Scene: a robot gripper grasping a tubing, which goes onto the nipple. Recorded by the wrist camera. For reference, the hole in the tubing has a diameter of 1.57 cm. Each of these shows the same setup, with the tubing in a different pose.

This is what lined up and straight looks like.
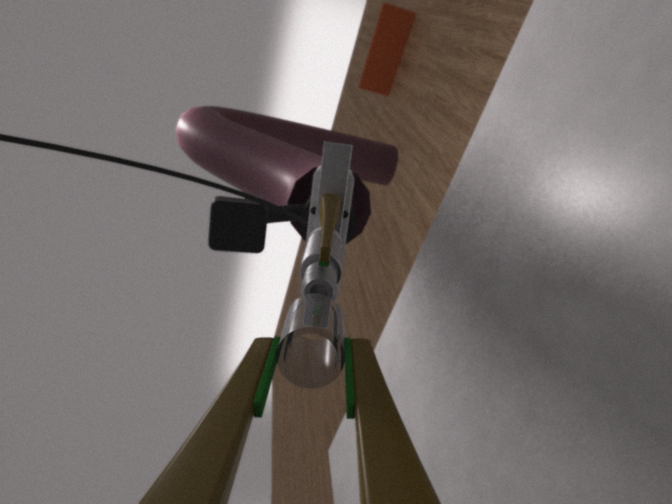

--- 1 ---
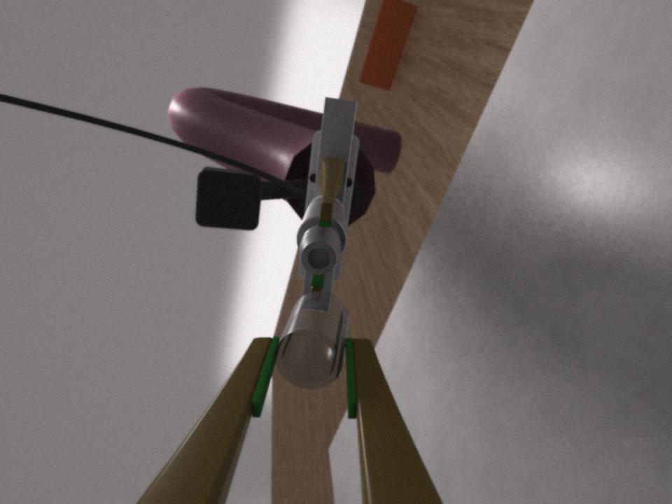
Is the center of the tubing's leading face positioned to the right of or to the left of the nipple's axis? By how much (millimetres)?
3.1 mm right

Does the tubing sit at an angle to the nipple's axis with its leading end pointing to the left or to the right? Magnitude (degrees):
5.3° right

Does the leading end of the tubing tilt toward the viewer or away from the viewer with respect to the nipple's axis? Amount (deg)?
4.2° toward
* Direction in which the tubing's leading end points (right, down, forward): [0.11, -0.32, 0.94]

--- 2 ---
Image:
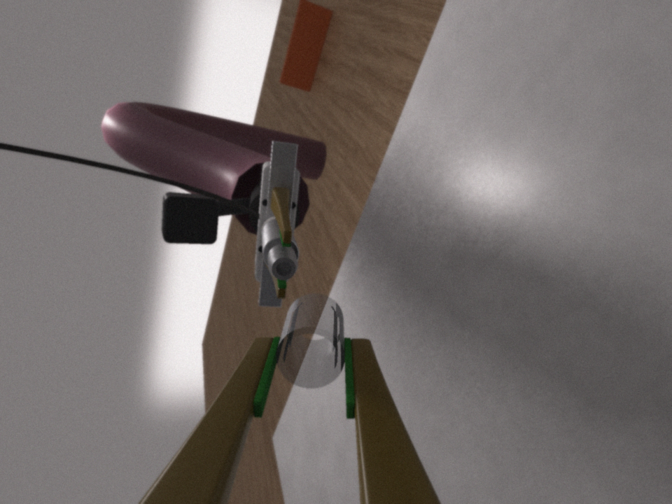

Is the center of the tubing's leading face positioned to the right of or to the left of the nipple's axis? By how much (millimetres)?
7.5 mm right

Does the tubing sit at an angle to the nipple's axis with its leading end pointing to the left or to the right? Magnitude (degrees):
10.1° right

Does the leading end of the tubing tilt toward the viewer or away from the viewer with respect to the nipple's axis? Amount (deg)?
2.8° away
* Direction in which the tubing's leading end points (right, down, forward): [0.01, -0.26, 0.97]

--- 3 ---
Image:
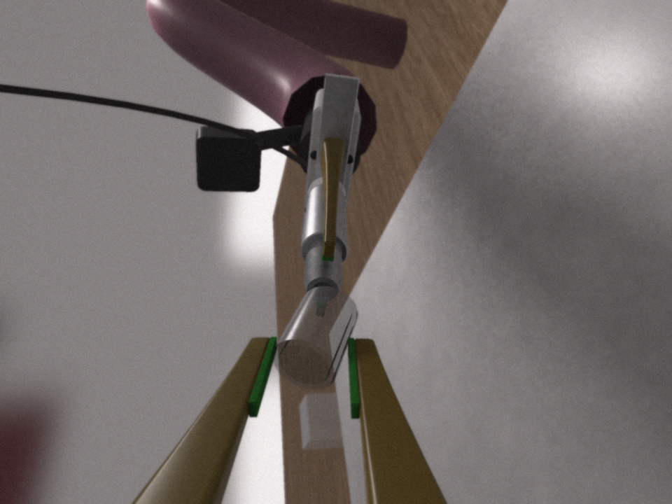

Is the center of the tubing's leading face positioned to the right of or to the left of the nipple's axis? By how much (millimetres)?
3.0 mm right

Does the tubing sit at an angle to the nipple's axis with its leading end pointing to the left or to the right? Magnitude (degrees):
16.3° right

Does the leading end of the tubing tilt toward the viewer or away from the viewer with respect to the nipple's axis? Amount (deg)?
0.7° away
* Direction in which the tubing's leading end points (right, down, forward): [0.28, -0.50, 0.82]
